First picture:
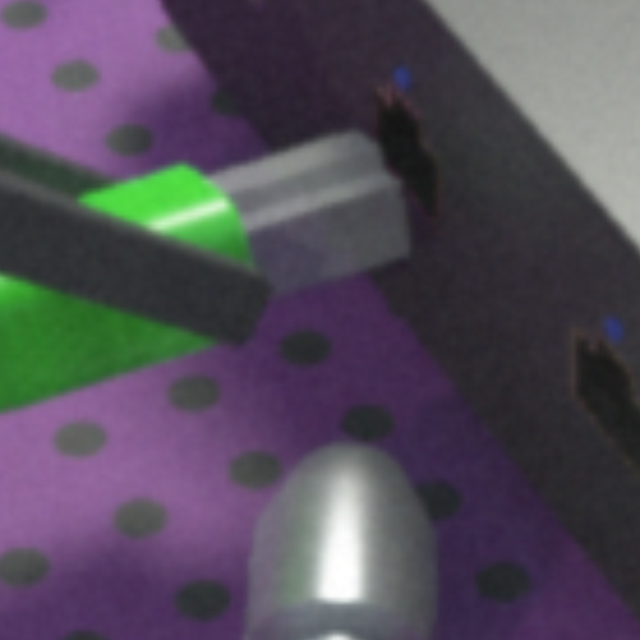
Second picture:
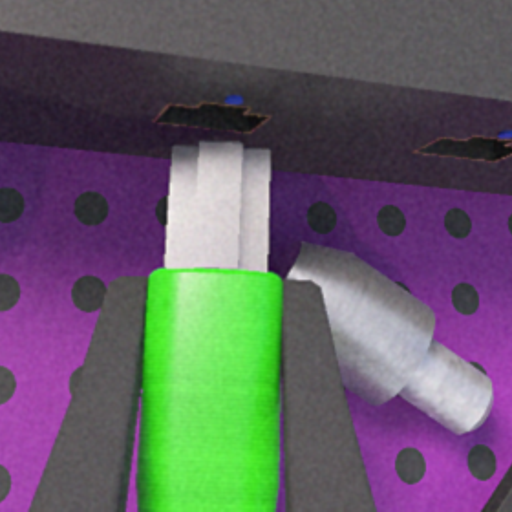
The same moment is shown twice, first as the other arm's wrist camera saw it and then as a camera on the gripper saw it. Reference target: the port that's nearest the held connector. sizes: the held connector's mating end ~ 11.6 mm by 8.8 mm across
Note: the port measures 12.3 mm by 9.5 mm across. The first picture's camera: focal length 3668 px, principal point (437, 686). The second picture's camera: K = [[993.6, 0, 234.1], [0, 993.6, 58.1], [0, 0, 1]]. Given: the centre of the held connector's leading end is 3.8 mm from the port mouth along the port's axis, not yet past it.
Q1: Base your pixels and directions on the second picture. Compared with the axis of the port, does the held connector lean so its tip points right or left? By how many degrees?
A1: 1.0 degrees right
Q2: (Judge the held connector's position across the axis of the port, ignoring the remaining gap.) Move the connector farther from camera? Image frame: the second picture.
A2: No
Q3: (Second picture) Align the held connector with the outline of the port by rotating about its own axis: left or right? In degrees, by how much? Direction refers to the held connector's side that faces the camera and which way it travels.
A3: 19.1 degrees right
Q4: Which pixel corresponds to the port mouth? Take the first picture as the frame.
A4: (407, 157)
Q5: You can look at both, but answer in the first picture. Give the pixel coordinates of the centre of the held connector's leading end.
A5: (379, 196)
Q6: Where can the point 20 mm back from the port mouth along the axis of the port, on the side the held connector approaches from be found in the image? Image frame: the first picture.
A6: (200, 230)
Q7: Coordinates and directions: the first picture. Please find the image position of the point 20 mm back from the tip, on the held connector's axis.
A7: (168, 265)
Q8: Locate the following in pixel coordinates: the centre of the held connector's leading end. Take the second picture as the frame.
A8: (221, 153)
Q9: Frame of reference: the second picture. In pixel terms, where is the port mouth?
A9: (211, 119)
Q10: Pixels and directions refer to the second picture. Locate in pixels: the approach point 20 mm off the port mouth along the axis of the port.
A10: (206, 286)
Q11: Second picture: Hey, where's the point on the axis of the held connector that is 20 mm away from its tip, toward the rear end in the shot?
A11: (214, 321)
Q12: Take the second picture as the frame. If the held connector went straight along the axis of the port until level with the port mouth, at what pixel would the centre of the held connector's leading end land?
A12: (222, 124)
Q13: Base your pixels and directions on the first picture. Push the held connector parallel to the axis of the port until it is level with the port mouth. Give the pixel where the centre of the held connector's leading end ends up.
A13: (418, 183)
